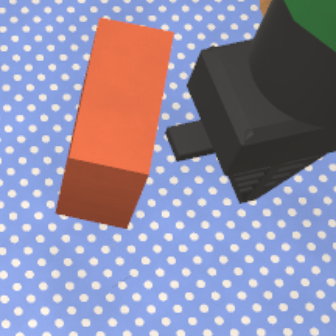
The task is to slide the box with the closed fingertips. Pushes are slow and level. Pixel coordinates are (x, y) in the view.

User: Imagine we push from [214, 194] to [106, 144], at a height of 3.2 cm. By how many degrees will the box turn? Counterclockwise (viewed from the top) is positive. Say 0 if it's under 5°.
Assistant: -41
